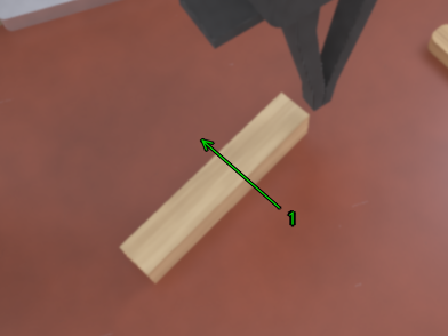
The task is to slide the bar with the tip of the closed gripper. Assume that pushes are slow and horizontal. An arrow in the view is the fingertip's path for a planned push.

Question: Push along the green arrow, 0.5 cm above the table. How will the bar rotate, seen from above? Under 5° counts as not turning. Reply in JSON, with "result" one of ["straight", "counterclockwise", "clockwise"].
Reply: {"result": "counterclockwise"}
